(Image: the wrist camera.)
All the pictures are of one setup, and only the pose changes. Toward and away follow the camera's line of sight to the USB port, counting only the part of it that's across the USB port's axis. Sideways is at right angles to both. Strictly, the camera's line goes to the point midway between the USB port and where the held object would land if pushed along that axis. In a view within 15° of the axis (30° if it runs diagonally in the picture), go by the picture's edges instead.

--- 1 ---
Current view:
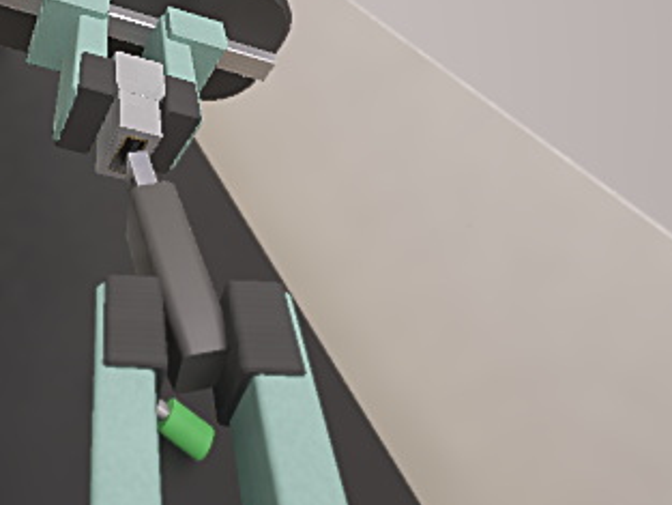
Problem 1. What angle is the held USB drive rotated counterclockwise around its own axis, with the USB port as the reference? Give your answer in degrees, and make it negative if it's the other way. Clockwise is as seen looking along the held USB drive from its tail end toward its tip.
17.4
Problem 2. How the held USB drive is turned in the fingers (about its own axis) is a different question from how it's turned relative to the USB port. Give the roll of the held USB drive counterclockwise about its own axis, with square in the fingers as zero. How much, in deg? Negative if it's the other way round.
0.1
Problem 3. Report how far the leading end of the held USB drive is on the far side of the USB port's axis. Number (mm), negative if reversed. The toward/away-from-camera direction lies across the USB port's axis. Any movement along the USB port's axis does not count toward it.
-3
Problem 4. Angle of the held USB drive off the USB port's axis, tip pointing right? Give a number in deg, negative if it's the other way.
-12.3
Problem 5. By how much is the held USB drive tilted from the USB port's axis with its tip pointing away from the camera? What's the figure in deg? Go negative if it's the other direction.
0.4
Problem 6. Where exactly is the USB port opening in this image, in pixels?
(127, 155)
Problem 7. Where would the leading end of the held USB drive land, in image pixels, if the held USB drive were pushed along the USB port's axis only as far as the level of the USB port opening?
(134, 148)

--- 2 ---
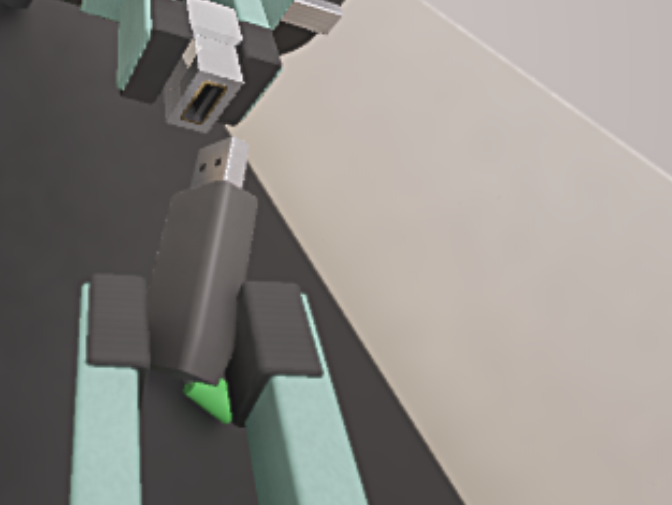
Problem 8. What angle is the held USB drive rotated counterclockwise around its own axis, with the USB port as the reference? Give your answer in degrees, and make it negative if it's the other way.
-12.6
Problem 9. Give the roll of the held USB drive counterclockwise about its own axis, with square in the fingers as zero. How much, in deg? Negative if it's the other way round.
-27.8
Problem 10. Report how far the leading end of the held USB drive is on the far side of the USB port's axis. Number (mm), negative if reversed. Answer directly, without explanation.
3
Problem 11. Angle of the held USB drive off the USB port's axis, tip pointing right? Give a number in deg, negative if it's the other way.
18.5
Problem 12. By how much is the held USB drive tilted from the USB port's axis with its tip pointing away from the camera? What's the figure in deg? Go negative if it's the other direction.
-9.4
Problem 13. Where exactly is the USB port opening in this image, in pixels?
(203, 103)
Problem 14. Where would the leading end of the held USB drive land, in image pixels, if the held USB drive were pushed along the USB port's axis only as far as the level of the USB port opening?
(217, 110)

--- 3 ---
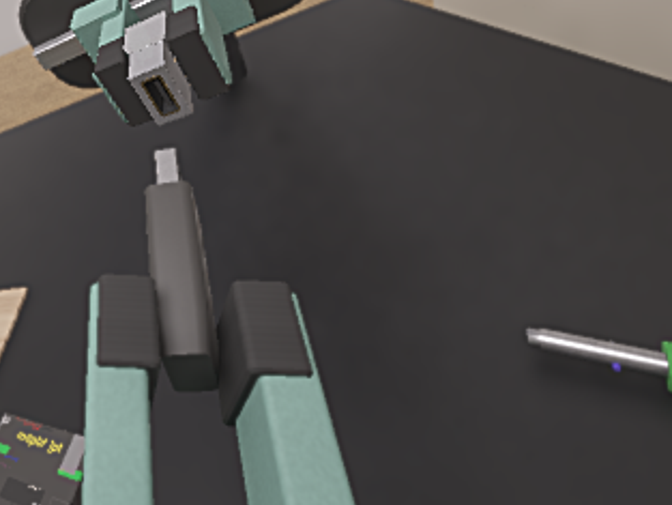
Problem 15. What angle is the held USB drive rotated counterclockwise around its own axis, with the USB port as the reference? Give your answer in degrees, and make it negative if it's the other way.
-15.7
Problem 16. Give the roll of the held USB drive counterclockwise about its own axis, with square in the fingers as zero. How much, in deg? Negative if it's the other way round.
15.9
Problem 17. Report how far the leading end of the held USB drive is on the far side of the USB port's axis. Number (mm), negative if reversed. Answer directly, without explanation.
1
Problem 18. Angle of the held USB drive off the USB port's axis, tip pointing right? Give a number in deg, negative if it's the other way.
-3.3
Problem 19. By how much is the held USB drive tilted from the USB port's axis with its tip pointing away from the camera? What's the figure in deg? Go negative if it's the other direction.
-5.1
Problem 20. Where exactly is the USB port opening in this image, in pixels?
(160, 96)
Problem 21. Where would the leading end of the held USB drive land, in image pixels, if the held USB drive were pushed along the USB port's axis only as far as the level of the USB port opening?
(167, 99)

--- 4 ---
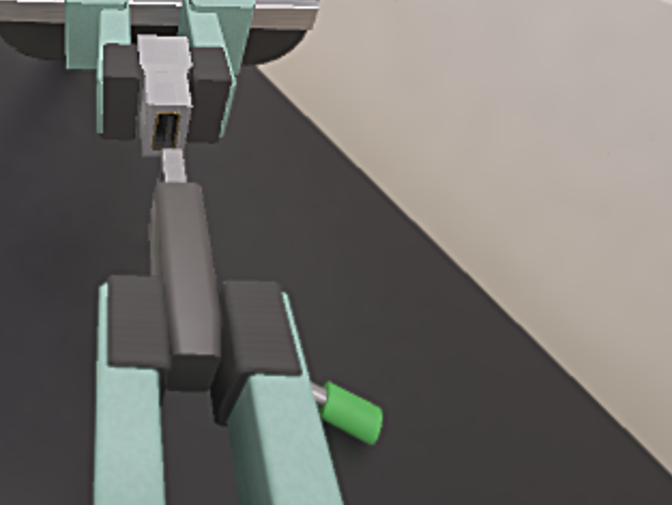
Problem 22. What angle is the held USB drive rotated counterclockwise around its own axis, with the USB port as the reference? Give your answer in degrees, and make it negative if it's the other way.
0.0
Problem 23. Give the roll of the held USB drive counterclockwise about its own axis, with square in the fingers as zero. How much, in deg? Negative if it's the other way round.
0.0
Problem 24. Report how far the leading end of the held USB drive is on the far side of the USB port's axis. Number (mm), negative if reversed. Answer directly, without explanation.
0
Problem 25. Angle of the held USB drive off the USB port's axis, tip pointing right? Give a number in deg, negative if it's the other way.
0.0
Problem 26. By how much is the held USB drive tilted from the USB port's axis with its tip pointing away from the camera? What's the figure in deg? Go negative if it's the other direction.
0.0
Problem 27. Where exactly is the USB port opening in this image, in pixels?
(165, 131)
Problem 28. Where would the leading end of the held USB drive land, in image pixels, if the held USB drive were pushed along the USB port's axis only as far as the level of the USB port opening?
(165, 131)

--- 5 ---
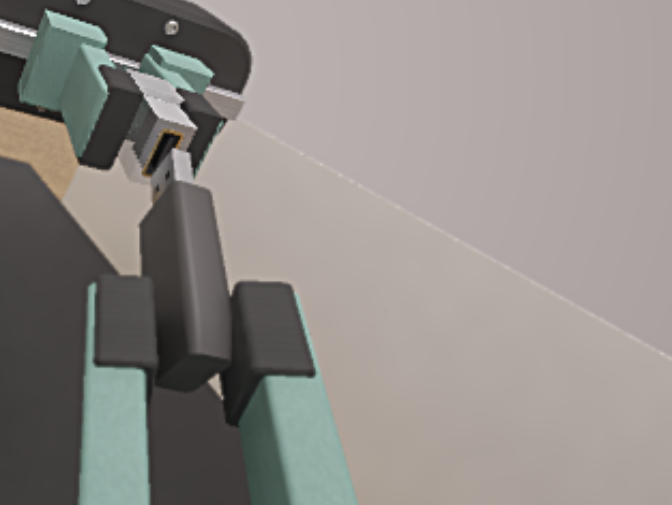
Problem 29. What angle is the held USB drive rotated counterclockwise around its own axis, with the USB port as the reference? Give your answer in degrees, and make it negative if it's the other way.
1.4
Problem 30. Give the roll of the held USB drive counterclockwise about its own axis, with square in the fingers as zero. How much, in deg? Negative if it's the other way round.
-20.9
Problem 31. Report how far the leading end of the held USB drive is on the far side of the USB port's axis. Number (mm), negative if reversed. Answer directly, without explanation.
0
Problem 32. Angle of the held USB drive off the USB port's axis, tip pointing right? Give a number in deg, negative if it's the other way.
19.2
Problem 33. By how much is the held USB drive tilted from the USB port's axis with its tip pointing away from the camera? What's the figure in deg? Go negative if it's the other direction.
-8.2
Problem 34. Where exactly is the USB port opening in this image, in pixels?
(162, 154)
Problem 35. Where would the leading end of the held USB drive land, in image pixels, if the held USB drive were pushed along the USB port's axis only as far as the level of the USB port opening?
(162, 155)

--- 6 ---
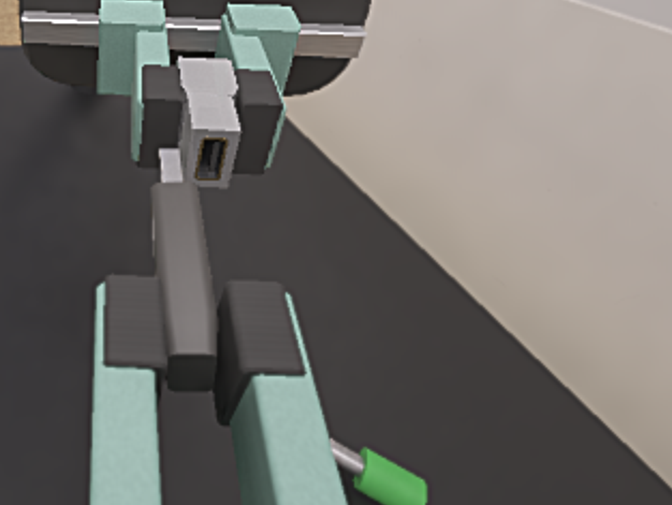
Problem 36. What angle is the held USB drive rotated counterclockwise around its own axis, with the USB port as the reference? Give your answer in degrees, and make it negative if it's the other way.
6.0
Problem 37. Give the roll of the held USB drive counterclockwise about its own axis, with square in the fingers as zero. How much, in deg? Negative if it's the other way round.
6.0
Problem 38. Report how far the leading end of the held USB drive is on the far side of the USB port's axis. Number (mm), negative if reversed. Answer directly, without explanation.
0
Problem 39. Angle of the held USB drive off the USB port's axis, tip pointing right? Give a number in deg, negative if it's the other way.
-0.8
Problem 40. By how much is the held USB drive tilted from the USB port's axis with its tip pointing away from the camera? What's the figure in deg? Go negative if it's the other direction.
-4.5
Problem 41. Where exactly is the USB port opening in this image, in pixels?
(210, 159)
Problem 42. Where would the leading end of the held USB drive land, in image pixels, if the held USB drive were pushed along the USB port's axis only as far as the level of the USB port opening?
(169, 163)
